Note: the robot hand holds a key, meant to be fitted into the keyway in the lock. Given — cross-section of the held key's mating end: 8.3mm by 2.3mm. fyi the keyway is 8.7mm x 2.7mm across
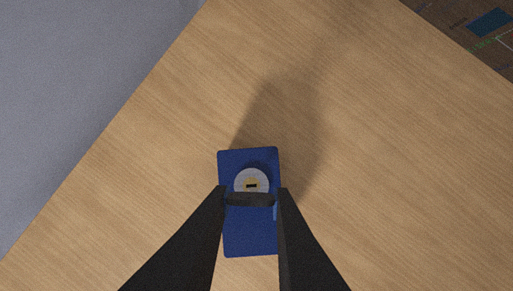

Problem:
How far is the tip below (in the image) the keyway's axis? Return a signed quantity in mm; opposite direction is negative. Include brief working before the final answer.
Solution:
Tip at [253, 189], keyway at [251, 185]
Gap along the axis ≈ 8.5 mm
Pushed straight in, it lands at [253, 187]
Its miss has a component of 1.6 px toward the bottom of the picture
Scale that way ≈ 1.28 px/mm
Offset = 1.6 / 1.28 = 1.2 mm
Answer: 1.2

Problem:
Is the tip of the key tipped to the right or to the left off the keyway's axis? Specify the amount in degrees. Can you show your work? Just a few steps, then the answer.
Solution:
Tip at [253, 189]
50 mm back along its center line: [249, 203]
If it were straight, that would be at [249, 203]
The difference has a component of 0.1 px to the right
At about 1.91 px/mm, that's 0.1 / 1.91 = 0.1 mm
Its tail end leans asin(0.1 / 50) = 0° that way
Answer: 0°

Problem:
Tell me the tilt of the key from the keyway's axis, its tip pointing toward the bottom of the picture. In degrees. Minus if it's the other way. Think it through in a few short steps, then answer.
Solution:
Tip at [253, 189]
50 mm back along its center line: [249, 203]
If it were straight, that would be at [249, 203]
The difference has a component of 0.1 px toward the top of the picture
At about 1.93 px/mm, that's 0.1 / 1.93 = 0.1 mm
Its tail end leans asin(0.1 / 50) = 0° that way
Answer: 0

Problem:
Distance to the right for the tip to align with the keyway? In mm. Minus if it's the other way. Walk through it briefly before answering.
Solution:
Tip at [253, 189], keyway at [251, 185]
Gap along the axis ≈ 8.5 mm
Pushed straight in, it lands at [253, 187]
Its miss has a component of 2.3 px to the right
Scale that way ≈ 1.27 px/mm
Offset = 2.3 / 1.27 = 1.8 mm
Answer: -1.8

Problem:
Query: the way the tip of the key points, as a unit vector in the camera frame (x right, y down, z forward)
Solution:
[0.01, 0.03, 1.00]

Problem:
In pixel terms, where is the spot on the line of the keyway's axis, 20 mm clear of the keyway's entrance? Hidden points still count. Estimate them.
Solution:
[250, 189]

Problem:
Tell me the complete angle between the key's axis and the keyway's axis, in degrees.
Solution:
0
